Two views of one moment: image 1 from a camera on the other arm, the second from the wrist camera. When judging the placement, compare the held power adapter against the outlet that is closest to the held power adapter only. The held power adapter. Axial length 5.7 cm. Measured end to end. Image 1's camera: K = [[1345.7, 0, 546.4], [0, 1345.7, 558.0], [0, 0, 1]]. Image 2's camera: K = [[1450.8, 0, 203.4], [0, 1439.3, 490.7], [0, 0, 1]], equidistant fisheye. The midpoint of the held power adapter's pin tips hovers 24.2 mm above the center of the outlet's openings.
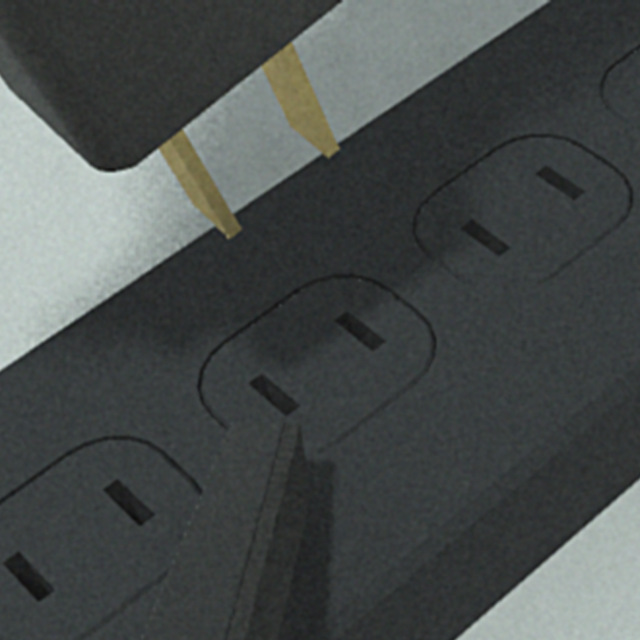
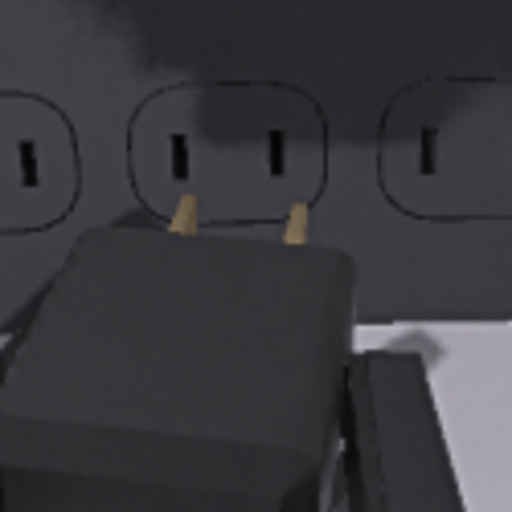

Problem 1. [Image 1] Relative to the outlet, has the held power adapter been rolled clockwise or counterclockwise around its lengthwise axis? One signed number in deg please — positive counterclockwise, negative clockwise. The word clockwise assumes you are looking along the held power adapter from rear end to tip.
-3

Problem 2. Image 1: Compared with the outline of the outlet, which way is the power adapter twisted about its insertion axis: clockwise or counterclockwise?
It's twisted clockwise.

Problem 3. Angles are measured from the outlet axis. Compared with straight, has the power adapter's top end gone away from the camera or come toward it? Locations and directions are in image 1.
Toward

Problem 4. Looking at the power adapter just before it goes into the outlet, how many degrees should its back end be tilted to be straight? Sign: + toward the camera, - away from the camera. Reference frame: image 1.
-5°

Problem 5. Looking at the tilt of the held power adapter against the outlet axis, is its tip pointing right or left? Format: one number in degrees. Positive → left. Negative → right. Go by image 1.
-9

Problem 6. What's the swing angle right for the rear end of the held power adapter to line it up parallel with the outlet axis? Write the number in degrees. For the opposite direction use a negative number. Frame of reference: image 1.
9

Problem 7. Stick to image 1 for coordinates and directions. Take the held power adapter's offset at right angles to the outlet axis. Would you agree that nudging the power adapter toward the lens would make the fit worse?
No

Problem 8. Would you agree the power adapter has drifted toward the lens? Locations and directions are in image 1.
No
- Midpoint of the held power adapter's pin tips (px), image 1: (267, 179)
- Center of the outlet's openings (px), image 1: (317, 362)
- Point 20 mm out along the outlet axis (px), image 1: (280, 234)
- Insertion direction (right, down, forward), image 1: [0.04, 0.52, 0.85]
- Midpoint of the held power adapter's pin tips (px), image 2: (245, 221)
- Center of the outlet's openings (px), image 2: (228, 155)
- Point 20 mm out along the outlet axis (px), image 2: (229, 226)
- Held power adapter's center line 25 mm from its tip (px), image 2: (206, 337)
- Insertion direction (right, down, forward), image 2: [0.01, -0.62, 0.78]
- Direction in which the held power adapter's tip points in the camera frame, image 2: [0.18, -0.62, 0.76]
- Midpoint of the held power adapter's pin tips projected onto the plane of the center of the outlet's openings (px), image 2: (241, 135)
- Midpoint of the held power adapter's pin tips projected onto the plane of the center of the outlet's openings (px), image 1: (314, 340)
